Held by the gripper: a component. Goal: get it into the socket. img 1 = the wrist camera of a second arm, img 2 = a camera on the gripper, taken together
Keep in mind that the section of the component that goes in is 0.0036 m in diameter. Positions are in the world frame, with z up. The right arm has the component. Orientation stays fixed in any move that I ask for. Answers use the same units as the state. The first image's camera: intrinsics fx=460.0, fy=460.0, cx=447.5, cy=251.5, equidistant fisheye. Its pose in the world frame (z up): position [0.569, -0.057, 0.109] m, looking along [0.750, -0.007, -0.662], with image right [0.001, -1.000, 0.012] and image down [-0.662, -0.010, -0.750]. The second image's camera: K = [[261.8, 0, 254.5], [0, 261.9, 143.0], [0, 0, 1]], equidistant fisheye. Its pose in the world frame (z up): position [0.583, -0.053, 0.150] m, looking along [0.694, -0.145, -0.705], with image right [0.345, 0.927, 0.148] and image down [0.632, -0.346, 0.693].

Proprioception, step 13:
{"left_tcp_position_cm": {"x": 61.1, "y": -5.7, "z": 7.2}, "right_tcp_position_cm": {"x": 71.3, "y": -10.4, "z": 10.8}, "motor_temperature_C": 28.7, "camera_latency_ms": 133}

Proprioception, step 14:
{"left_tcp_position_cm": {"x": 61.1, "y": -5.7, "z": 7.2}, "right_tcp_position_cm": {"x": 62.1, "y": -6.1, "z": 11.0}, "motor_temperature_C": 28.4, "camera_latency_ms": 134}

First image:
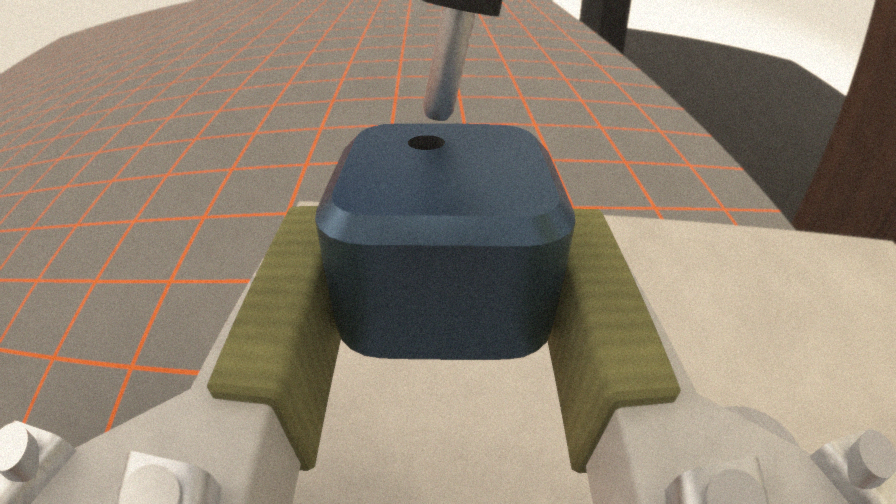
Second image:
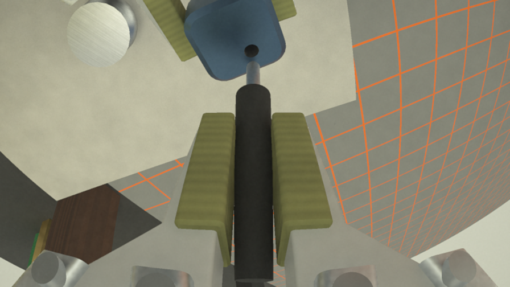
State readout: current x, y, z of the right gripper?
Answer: {"x": 62.1, "y": -6.1, "z": 11.0}
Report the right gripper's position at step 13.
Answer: {"x": 71.3, "y": -10.4, "z": 10.8}
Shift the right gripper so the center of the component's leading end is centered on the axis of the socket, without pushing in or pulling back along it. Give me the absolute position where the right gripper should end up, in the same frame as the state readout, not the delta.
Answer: {"x": 61.8, "y": -6.0, "z": 11.0}
